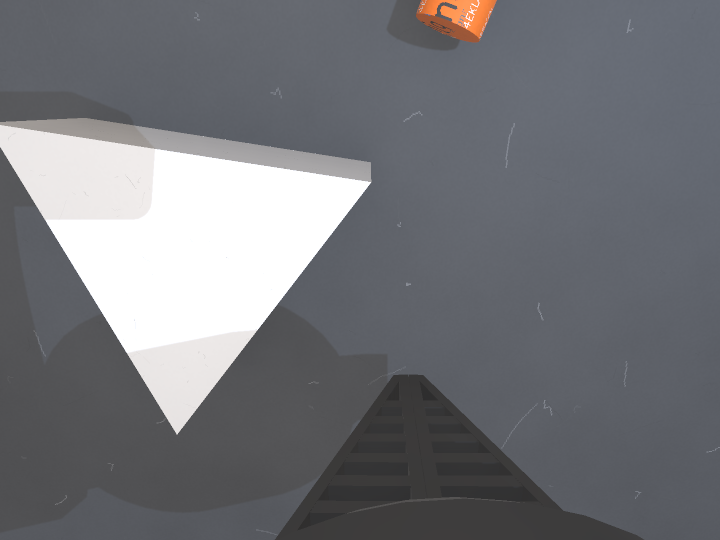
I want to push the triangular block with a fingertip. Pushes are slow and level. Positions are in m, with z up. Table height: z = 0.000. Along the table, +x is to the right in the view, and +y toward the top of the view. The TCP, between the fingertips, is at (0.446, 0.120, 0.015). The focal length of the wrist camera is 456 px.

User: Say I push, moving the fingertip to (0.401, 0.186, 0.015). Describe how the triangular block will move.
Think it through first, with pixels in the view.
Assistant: The push goes from (407, 397) to (233, 167).
In the view, it goes mostly up.
The center of mass is at (205, 240).
The push's line passes right of the center of mass.
Pushing up, right of the center of mass, turns it counterclockwise.
Answer: It slides, and turns counterclockwise by about 40° (seen from above).
